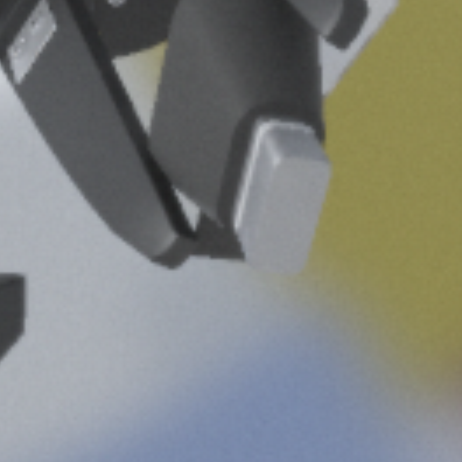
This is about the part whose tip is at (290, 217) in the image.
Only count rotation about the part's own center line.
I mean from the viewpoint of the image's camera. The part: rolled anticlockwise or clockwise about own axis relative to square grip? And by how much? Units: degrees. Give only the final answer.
Anticlockwise, 23 degrees

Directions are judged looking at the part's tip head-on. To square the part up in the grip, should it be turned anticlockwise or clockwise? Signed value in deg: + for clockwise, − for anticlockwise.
+23

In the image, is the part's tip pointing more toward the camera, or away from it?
Toward
